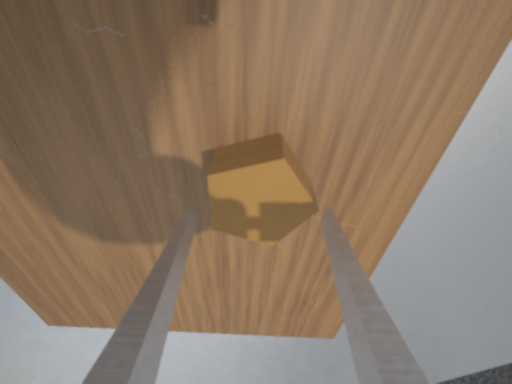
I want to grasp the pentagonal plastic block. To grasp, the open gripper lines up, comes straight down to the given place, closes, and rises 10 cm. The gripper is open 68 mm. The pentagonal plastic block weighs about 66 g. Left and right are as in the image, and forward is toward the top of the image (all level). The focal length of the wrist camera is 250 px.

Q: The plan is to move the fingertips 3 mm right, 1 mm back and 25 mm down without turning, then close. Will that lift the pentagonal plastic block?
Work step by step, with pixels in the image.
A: Open fingertips: (208, 189) and (319, 189)
Their height above the table: 9 mm
Way in: clear.
The fingers overlap it by 19 mm from their tips.
Width at the pads: 60 mm
Once gripped, the pads press on it head-on.
Weight: about 66 g
Center of mass: (259, 191), 4 mm horizontally from the middle of where it's gripped
The pads can hold that.
Answer: Yes

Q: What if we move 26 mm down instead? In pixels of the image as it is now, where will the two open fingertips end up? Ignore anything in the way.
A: (203, 187) and (314, 186)

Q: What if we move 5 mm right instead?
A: (203, 215) and (331, 216)
